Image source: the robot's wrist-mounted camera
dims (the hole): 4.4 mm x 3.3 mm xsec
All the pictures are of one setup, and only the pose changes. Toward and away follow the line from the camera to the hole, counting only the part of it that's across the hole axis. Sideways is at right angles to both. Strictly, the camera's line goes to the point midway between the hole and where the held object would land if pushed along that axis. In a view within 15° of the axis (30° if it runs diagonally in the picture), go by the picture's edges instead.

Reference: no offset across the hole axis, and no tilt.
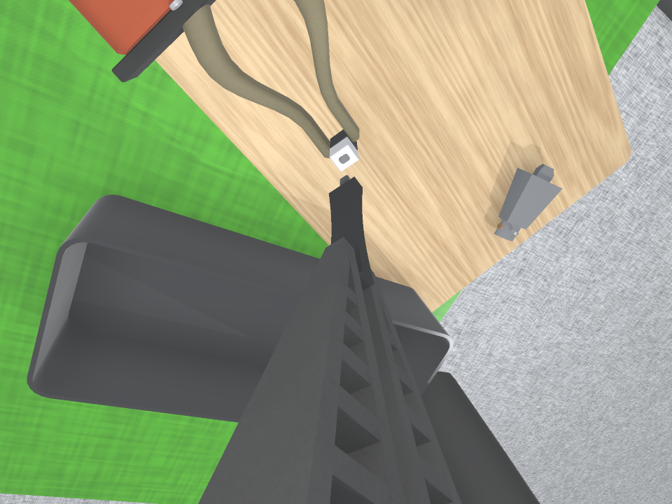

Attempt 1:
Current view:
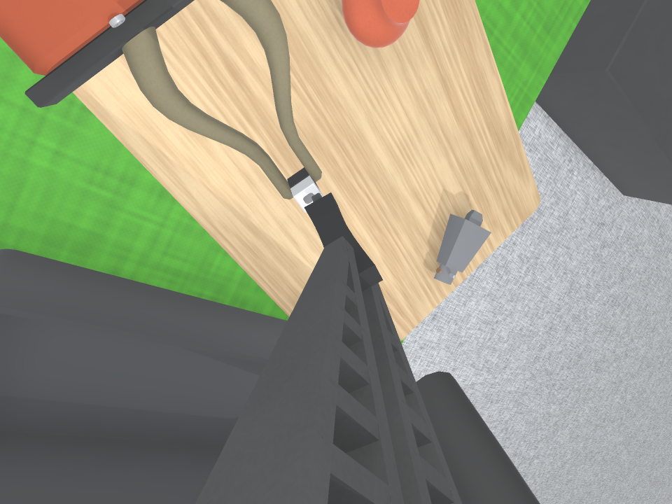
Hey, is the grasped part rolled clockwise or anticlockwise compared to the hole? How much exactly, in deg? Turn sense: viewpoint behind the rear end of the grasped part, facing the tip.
5.3° clockwise
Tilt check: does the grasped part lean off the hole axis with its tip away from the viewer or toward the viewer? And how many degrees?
0.0°
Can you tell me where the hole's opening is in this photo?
(309, 198)
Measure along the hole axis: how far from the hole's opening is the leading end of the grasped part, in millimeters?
0.2 mm

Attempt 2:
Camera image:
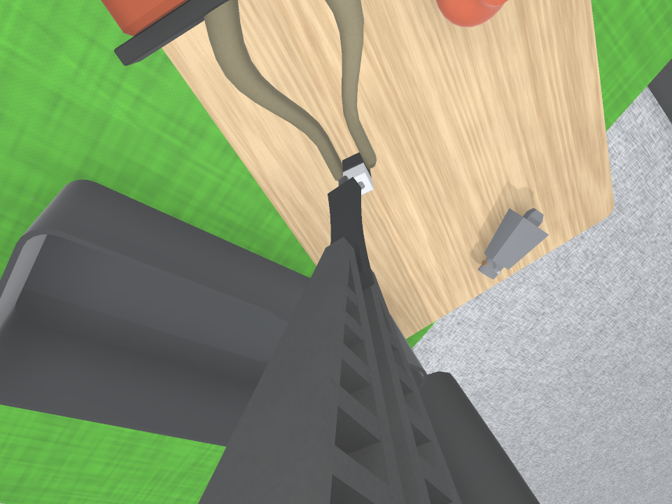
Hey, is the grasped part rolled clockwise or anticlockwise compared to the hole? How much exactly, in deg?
9.2° anticlockwise
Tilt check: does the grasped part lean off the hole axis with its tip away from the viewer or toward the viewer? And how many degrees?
0.1° away
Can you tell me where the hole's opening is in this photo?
(358, 186)
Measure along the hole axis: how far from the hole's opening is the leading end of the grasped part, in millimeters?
3.3 mm

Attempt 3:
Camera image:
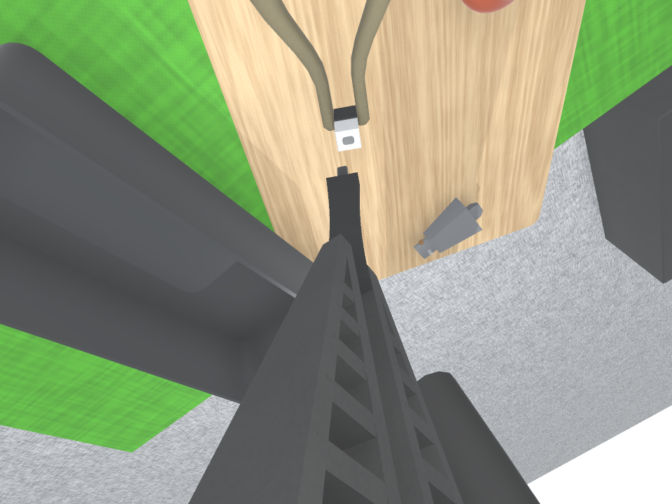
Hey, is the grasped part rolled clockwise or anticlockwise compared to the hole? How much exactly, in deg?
1.4° anticlockwise
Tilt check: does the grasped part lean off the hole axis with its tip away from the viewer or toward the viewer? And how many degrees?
2.5° away
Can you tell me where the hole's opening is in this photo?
(348, 140)
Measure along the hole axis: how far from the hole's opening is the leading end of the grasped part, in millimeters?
12.4 mm

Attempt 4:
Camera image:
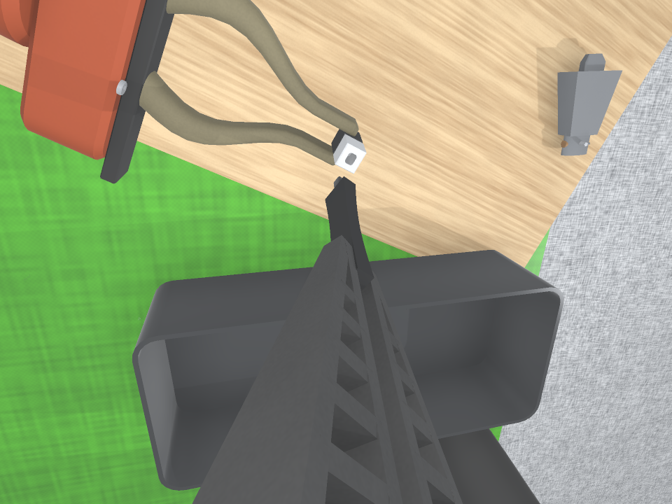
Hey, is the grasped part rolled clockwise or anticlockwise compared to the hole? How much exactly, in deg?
8.0° clockwise
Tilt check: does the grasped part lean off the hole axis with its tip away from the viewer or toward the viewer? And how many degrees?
1.0° away
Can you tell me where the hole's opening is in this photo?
(350, 159)
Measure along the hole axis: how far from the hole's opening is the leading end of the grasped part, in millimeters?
0.7 mm

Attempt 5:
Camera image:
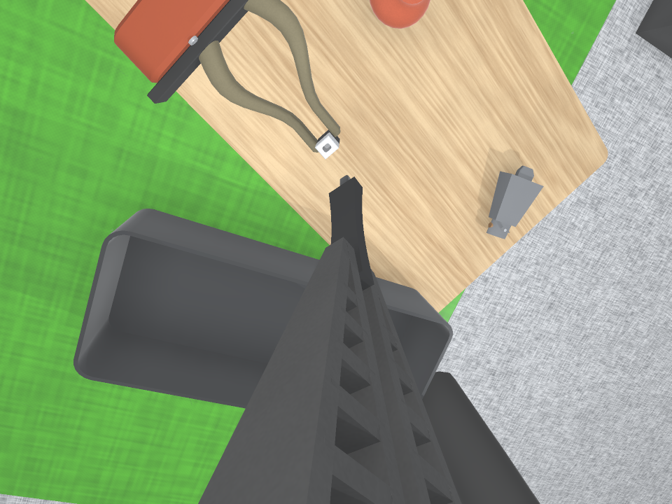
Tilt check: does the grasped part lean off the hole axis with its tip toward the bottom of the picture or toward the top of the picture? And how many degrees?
8.1° up
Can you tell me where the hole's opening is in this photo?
(326, 147)
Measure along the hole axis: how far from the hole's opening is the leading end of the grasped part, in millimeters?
Hard to tell when looking along the axis: roughly 43 to 65 mm. A side view would settle it.

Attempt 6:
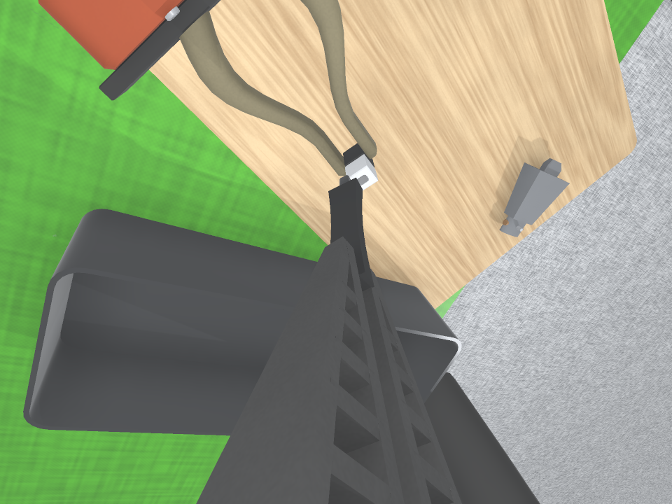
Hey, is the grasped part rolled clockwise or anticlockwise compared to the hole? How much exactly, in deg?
7.6° clockwise
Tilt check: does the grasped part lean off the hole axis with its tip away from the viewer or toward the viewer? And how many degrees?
4.4° away
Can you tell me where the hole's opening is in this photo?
(362, 180)
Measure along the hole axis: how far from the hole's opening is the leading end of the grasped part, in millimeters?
2.1 mm

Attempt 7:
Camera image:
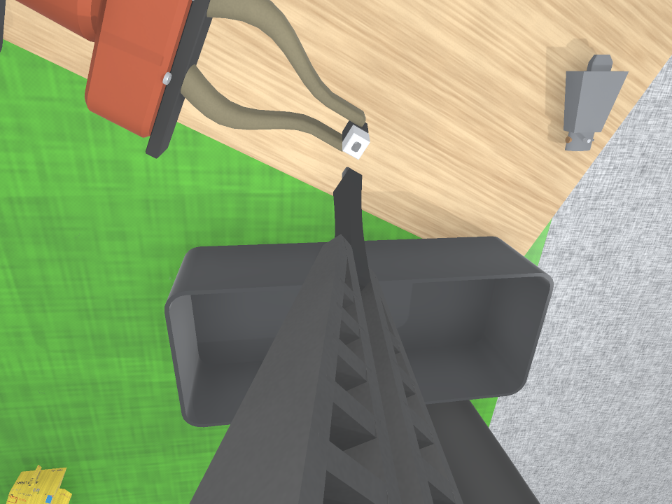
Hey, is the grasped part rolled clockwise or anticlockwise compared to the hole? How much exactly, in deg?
0.9° clockwise
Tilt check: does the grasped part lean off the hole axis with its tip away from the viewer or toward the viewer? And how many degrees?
1.2° toward
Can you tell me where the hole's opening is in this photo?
(356, 147)
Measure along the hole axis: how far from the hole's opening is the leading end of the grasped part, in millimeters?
26.9 mm
